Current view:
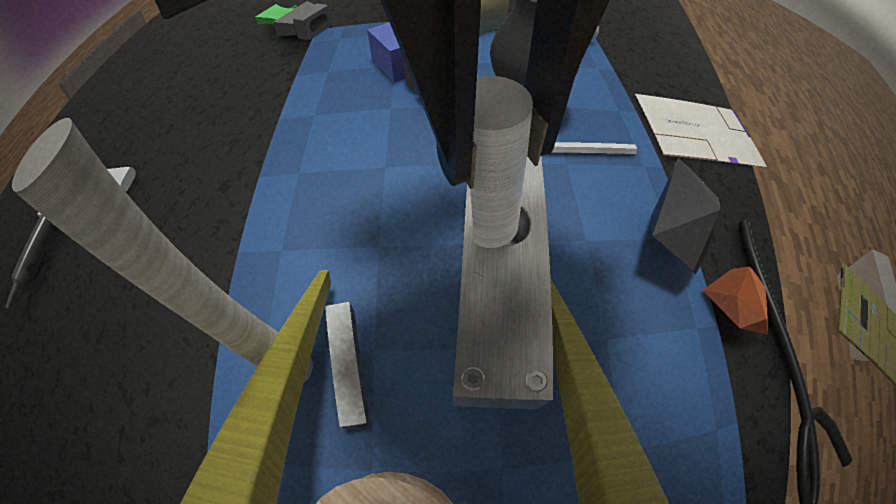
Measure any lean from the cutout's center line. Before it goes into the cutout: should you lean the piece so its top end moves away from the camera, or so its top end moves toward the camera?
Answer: away
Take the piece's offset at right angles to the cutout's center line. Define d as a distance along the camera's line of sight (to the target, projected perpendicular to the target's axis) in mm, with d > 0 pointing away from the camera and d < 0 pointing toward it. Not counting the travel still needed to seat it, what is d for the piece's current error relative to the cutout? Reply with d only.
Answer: -2.7
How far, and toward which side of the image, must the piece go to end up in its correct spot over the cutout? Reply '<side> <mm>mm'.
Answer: right 4.4mm
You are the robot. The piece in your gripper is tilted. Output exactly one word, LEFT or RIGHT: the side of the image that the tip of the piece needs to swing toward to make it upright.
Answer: LEFT
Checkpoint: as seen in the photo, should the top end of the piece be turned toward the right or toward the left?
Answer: right
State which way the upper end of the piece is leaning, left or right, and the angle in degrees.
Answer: Left, 3.8 degrees
